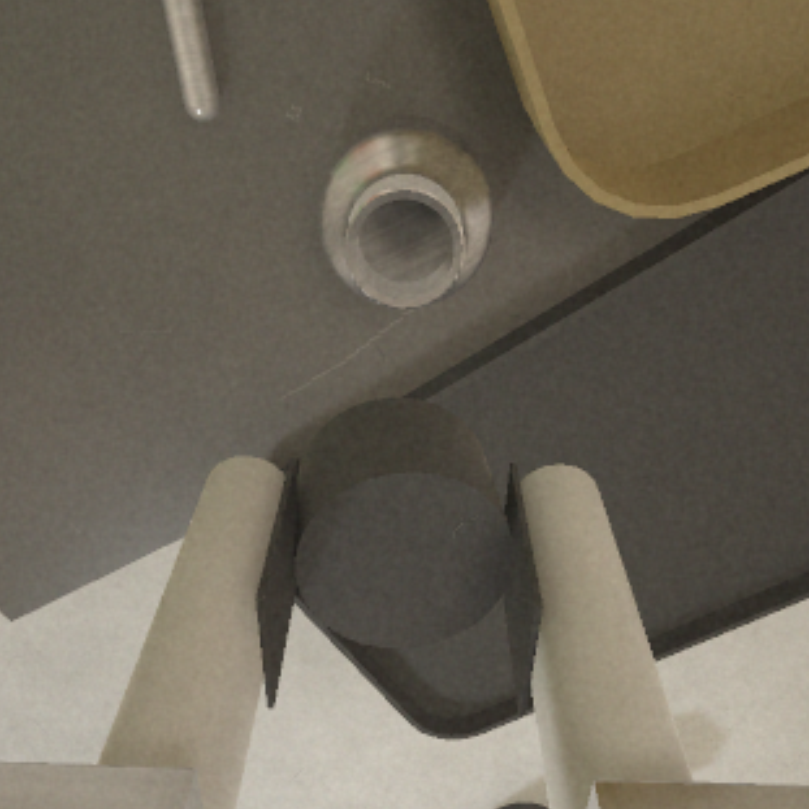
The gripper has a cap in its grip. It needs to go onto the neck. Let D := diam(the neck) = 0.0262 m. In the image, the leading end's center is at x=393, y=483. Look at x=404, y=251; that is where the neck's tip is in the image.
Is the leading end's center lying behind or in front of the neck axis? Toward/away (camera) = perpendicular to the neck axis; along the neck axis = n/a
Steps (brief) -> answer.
Leading end at x=393, y=483, neck at x=404, y=251
Gap along the axis ≈ 65.1 mm
Pushed straight on, it lands at x=400, y=332
Its miss has a component of 81.3 px away from the viewer
Scale that way ≈ 4.4 px/mm
Offset = 81.3 / 4.4 = 18.5 mm
Final answer: Behind

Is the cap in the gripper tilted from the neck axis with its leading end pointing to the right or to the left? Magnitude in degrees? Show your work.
Leading end at x=393, y=483
20 mm back along its center line: x=403, y=555
If it were straight, that would be at x=390, y=556
The difference has a component of 13.8 px to the right
At about 6.91 px/mm, that's 13.8 / 6.91 = 2.0 mm
Its tail end leans asin(2.0 / 20) = 6° that way, so its leading end points to the left
Final answer: 6 degrees left

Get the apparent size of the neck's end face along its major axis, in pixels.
117

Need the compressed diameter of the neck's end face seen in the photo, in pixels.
115

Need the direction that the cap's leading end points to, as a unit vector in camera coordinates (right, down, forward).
[-0.08, -0.57, 0.82]

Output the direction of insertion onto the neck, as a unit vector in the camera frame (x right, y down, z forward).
[0.02, -0.58, 0.82]

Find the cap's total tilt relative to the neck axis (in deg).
6
